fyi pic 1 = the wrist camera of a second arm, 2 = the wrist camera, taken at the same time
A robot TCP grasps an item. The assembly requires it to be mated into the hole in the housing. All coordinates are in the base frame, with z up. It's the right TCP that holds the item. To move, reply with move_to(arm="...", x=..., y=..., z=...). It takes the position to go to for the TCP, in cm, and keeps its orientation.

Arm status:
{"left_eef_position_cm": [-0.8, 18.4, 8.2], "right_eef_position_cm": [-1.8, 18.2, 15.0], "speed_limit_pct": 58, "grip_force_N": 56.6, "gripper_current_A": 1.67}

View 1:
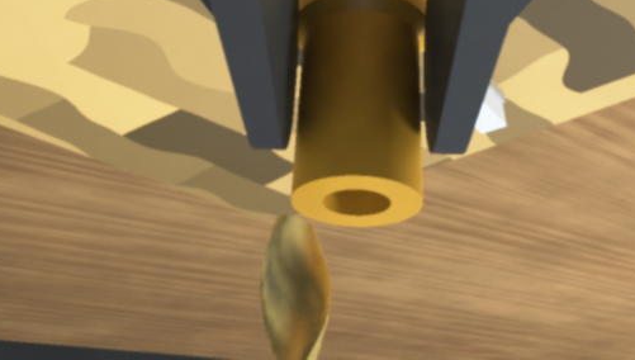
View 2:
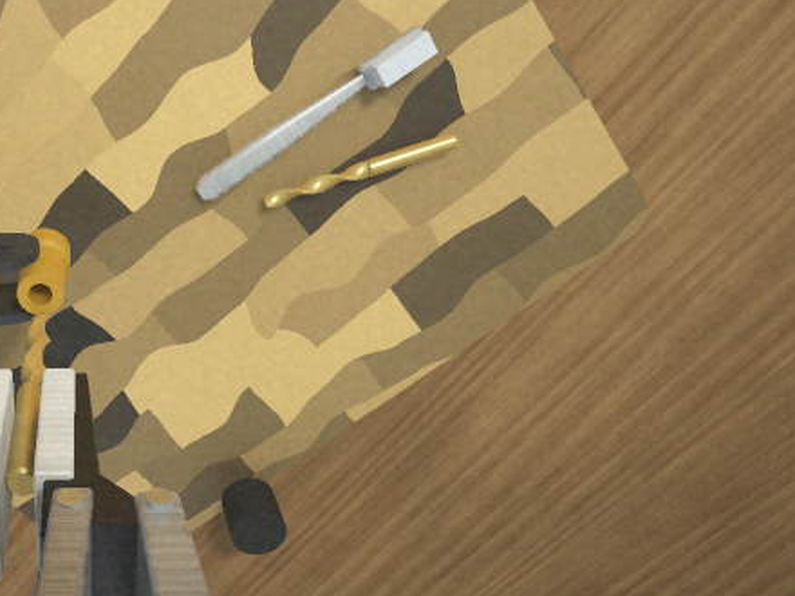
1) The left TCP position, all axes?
[-0.8, 18.4, 8.2]
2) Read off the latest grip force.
56.6 N
